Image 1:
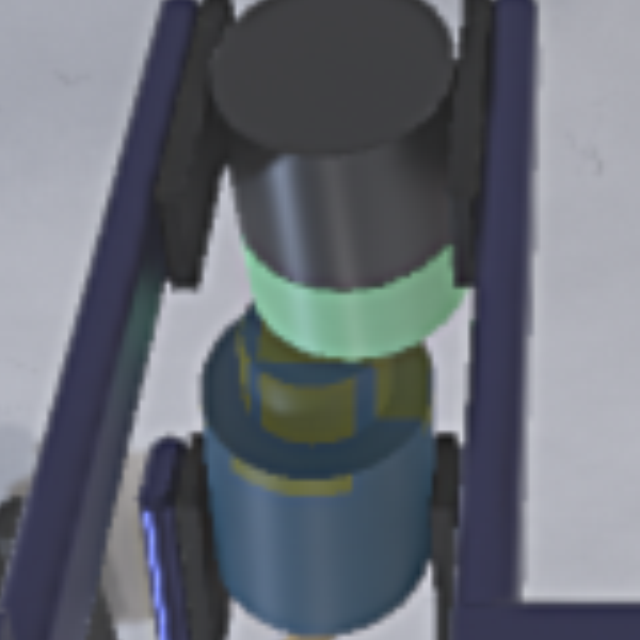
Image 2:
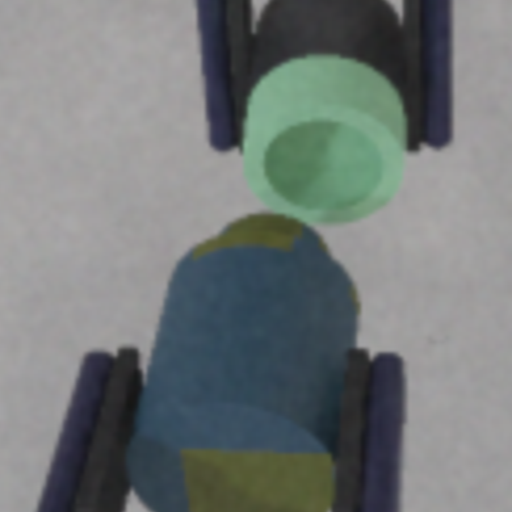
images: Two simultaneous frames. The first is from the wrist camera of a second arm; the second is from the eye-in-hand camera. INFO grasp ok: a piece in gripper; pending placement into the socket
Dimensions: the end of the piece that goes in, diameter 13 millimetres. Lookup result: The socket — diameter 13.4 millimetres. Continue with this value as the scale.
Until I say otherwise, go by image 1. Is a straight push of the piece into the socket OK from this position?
No. Swing the piece's rear end 4 deg right, pivoting on its tip. Shift the piece 4.6 mm right and 3.6 mm to the near side. Then push it straight in.
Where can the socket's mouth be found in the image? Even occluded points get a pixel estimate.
(362, 265)
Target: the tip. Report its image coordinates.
(315, 326)
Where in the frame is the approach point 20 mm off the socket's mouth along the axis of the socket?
(383, 410)
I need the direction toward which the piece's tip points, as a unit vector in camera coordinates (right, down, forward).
[0.04, -0.77, -0.64]
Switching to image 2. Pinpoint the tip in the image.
(272, 256)
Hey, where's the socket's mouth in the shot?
(323, 166)
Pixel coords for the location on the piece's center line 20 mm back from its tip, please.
(247, 390)
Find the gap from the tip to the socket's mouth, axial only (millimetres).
11.6 mm
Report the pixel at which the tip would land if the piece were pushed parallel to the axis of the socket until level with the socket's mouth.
(278, 184)
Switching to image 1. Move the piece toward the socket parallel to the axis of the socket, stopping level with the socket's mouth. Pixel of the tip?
(300, 240)
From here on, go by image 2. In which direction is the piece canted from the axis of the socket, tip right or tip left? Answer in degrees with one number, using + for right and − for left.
4
